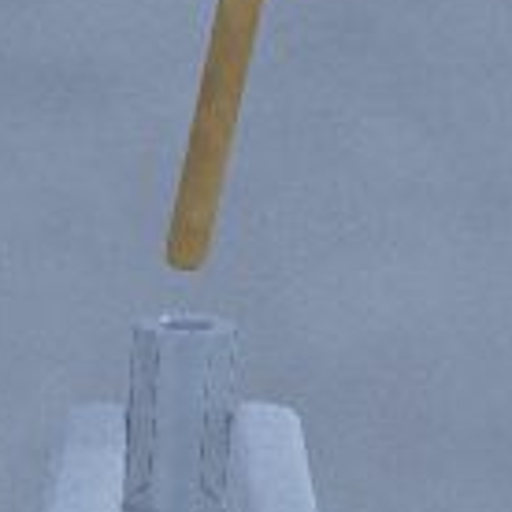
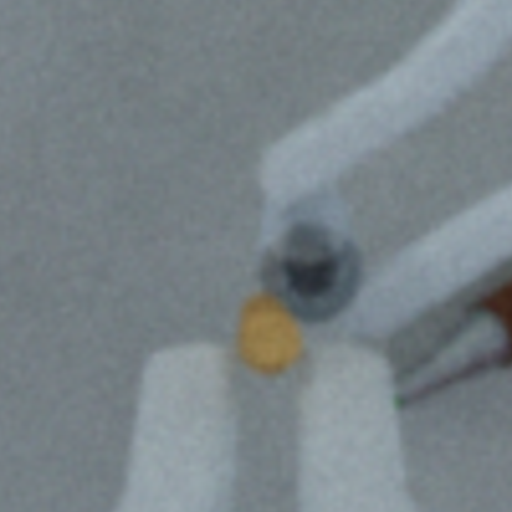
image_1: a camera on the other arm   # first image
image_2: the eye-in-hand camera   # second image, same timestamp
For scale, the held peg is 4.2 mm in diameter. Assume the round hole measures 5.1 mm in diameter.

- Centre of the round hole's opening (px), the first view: (184, 323)
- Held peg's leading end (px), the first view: (183, 266)
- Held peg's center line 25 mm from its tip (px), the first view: (235, 24)
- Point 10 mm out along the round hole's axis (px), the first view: (191, 221)
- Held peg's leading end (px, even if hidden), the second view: (262, 315)
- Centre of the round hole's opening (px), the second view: (310, 272)
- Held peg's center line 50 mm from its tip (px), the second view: (269, 341)
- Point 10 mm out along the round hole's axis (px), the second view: (313, 293)
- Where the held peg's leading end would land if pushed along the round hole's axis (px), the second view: (262, 305)
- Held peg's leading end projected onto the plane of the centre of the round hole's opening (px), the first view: (180, 310)
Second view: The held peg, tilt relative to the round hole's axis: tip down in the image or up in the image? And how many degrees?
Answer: Down, 10 degrees
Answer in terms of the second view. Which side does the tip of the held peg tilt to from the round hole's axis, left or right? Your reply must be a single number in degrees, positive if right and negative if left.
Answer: -1
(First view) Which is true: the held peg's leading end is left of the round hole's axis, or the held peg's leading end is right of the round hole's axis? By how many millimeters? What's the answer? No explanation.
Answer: Left, 0.5 mm
